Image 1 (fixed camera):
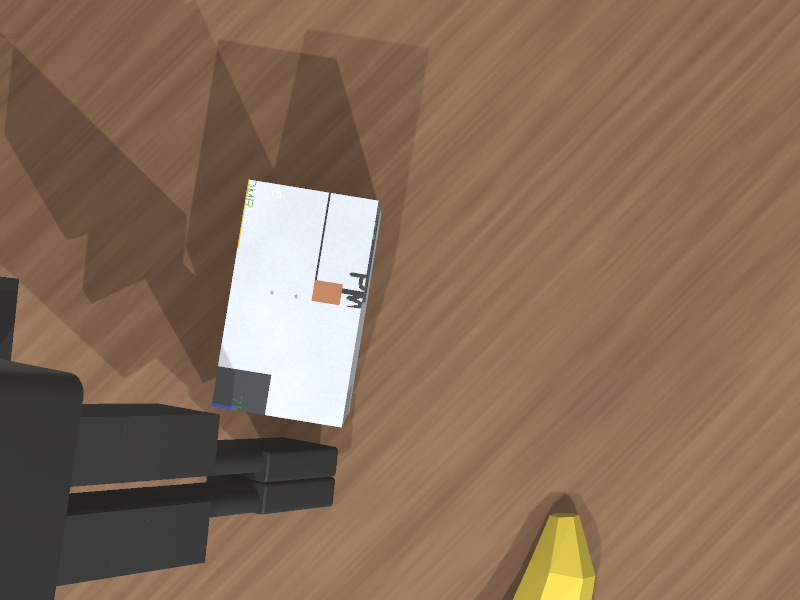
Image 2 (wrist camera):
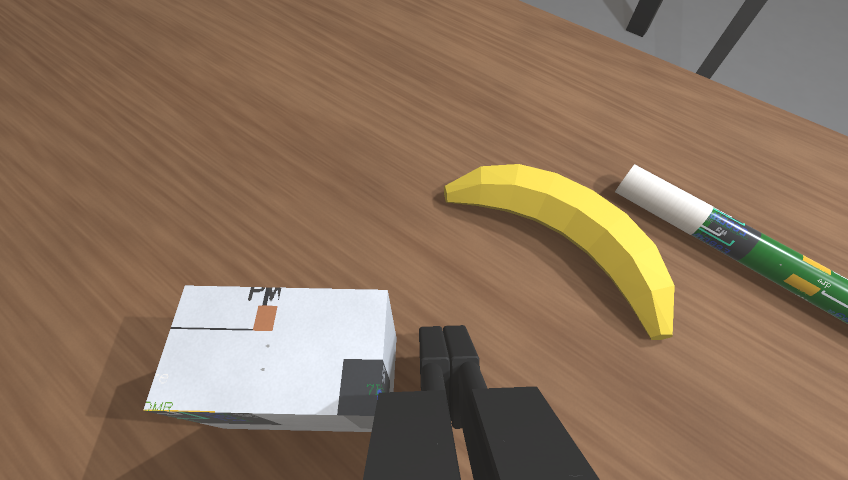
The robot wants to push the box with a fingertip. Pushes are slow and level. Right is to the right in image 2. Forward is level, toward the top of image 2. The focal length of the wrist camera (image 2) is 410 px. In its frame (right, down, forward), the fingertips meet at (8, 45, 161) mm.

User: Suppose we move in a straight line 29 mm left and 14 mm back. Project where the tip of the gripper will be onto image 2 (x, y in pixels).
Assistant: (366, 393)

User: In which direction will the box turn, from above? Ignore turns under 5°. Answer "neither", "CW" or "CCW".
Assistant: CW
